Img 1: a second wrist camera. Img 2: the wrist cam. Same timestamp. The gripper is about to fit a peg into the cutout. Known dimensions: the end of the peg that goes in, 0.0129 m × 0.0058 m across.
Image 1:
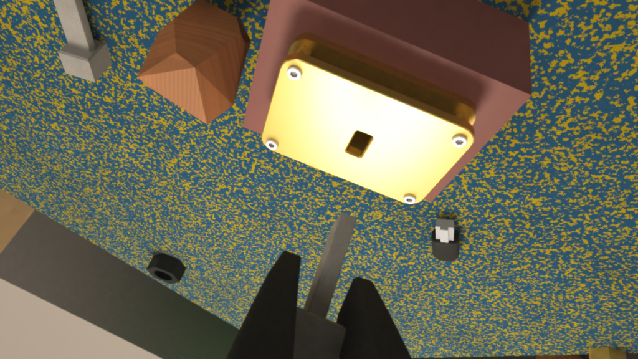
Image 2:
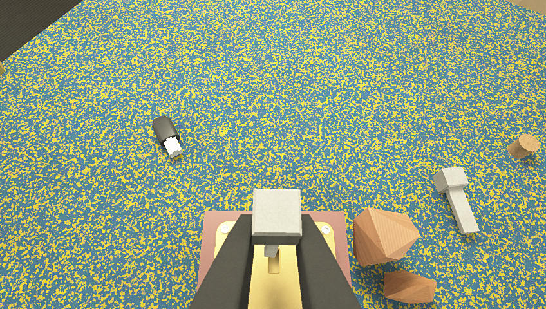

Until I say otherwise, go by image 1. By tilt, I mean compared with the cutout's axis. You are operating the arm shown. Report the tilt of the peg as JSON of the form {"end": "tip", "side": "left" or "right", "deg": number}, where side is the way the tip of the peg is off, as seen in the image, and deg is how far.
{"end": "tip", "side": "right", "deg": 3}
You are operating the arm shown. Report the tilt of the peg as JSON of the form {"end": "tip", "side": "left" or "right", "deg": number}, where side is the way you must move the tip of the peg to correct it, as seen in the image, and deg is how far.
{"end": "tip", "side": "left", "deg": 3}
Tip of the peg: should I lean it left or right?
Left.
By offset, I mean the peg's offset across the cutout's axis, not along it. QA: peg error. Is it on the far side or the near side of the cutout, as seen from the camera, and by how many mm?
Far side, 3.2 mm
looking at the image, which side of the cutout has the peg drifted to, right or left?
right
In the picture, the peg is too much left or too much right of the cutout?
Too much right
